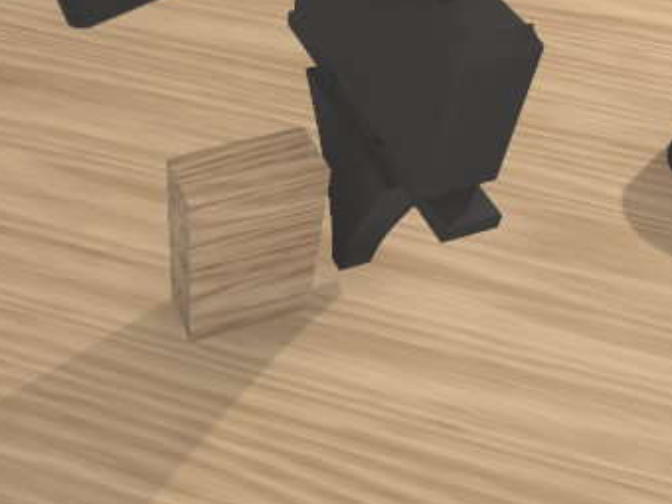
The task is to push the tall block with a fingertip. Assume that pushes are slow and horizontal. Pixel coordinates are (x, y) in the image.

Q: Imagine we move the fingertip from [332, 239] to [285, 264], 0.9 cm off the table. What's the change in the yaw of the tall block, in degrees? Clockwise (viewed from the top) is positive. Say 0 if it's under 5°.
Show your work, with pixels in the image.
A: In the image, it goes mostly left.
The center of mass is at [243, 240]. Projected to the push's height, it's at [240, 289].
The push's line passes through the center of mass.
Pushing left, through the center of mass, slides it with almost no turn.
Answer: 0
